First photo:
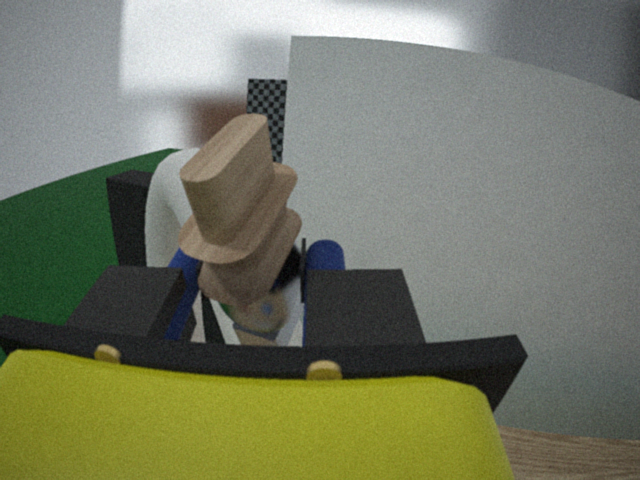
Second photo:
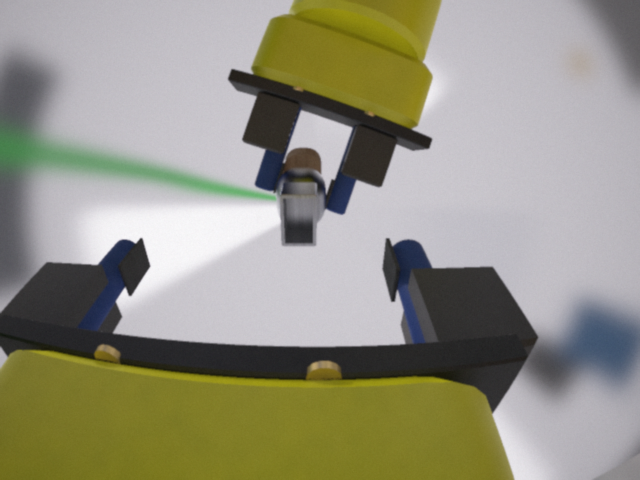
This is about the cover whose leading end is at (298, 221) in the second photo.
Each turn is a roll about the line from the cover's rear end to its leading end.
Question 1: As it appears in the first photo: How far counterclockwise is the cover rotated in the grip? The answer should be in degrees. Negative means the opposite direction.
-18.5
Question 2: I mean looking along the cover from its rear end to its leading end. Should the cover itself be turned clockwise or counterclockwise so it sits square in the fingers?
Counterclockwise
